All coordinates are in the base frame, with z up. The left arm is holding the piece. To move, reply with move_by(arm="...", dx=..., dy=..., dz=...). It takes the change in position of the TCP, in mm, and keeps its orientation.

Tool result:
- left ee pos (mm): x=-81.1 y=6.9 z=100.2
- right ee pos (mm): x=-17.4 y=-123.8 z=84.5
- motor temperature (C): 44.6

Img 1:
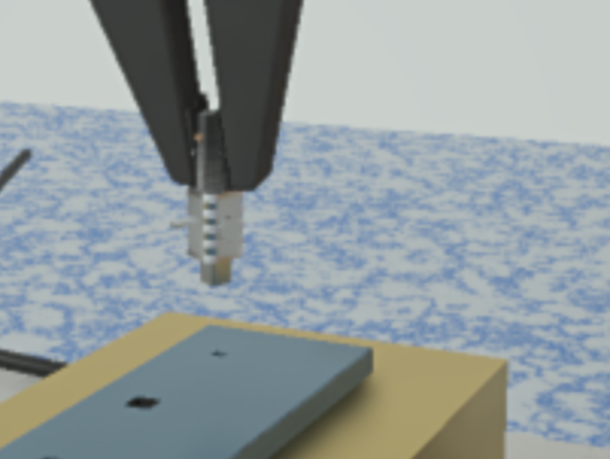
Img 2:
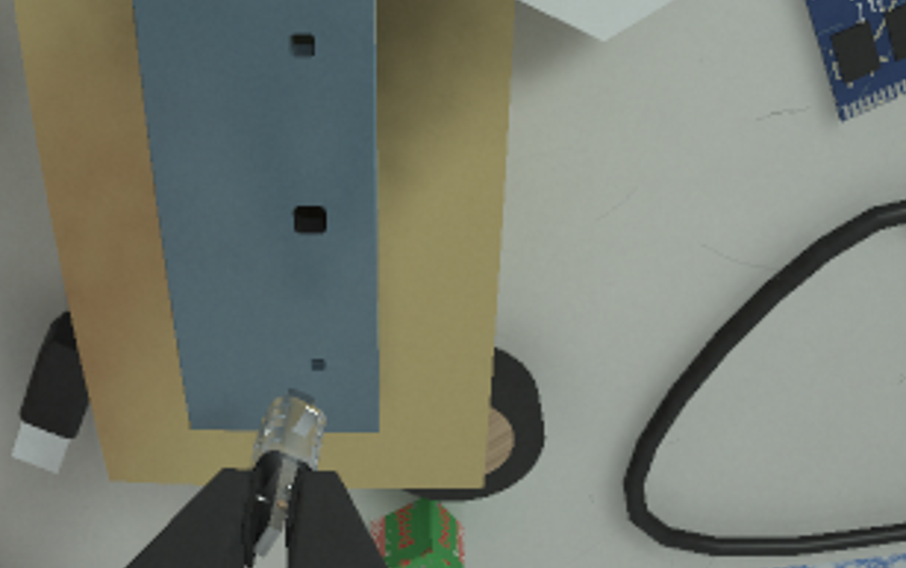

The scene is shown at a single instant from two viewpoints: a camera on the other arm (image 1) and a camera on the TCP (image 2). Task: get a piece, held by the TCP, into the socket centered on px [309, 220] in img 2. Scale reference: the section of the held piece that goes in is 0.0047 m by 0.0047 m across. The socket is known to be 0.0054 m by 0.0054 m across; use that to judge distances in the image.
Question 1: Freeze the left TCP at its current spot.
move_by(arm="left", dx=0.0, dy=0.0, dz=0.0)
